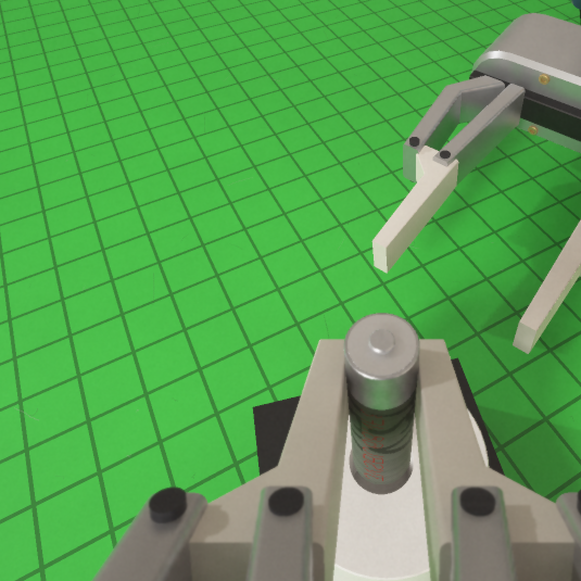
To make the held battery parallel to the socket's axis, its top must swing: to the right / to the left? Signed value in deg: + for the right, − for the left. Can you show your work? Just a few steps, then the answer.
Leading end at [381, 454]
50 mm back along its center line: [381, 343]
If it were straight, that would be at [381, 343]
The difference has a component of 0.0 px to the right
At about 5.35 px/mm, that's 0.0 / 5.35 = 0.0 mm
Its top leans asin(0.0 / 50) = 0° that way
Answer: 0

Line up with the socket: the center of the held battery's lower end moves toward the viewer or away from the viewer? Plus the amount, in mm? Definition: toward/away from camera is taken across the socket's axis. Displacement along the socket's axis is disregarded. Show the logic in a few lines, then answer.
Leading end at [381, 454], socket at [381, 459]
Gap along the axis ≈ 10.3 mm
Pushed straight in, it lands at [381, 471]
Its miss has a component of 11.2 px toward the viewer
Scale that way ≈ 3.97 px/mm
Offset = 11.2 / 3.97 = 2.8 mm
Answer: 2.8 mm away

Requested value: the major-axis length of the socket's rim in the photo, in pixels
66

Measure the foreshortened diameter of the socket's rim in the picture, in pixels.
64

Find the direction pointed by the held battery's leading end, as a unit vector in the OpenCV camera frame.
[0.00, 0.73, 0.68]

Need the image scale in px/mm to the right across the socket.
3.8

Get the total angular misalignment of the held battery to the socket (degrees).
0
